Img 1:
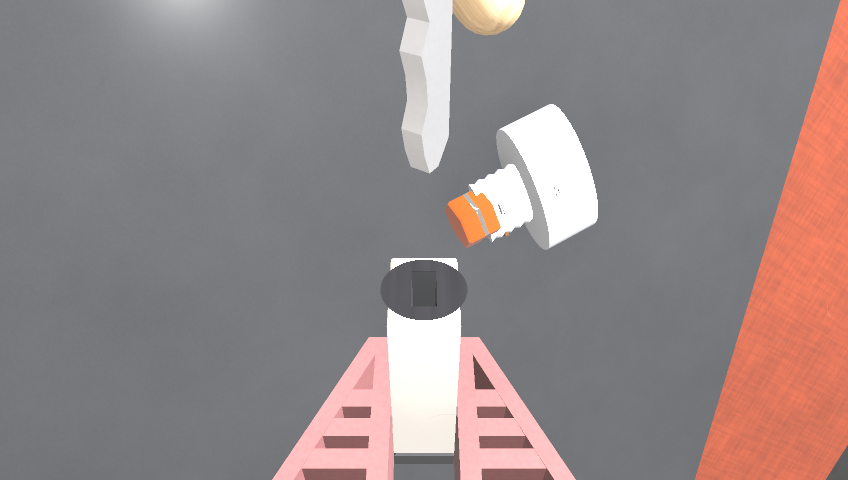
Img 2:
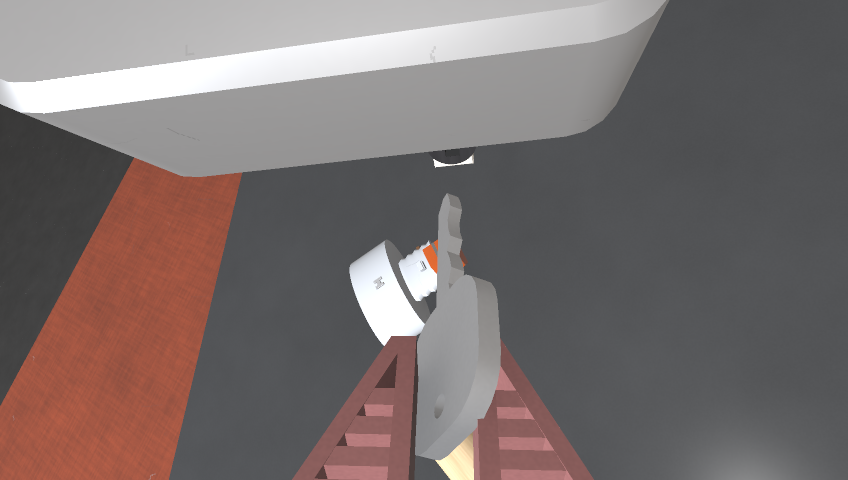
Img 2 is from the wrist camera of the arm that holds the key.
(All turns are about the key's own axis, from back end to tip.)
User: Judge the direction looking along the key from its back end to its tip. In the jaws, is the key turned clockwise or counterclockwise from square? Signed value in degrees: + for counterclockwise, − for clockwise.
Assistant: -25
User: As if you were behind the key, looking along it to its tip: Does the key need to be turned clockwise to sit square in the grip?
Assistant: no
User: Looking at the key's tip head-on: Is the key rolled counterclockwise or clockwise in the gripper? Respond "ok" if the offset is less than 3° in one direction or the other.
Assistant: counterclockwise
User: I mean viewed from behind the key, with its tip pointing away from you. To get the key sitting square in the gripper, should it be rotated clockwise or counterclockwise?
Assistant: counterclockwise
